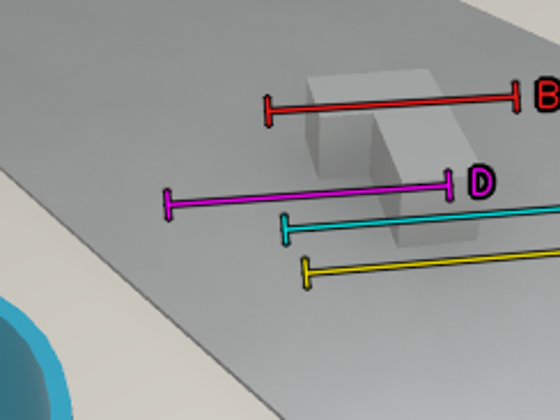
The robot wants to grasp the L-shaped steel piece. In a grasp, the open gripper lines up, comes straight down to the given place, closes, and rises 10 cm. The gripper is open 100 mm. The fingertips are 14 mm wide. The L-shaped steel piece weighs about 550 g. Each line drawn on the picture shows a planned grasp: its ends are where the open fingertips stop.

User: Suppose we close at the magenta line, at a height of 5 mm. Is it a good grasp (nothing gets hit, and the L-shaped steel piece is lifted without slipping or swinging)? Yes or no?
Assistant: No
